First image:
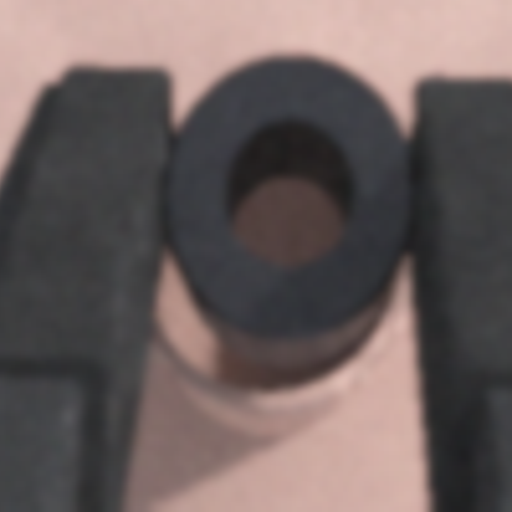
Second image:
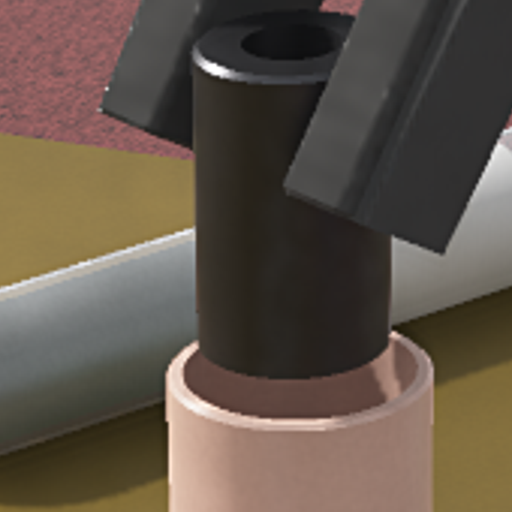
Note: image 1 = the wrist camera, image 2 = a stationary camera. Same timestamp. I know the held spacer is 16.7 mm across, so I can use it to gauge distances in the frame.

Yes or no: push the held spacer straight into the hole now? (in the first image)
Yes. It's lined up and straight, so guide it straight in.
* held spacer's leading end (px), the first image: (287, 239)
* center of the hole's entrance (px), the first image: (273, 239)
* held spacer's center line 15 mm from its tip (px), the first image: (288, 215)
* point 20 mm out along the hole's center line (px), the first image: (273, 205)
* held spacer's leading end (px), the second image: (293, 338)
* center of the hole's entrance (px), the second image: (299, 369)
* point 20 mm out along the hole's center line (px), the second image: (298, 158)
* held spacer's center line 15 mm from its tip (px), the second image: (292, 180)
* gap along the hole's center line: 2.5 mm
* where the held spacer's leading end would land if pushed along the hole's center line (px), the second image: (293, 364)
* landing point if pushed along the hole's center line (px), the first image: (287, 243)
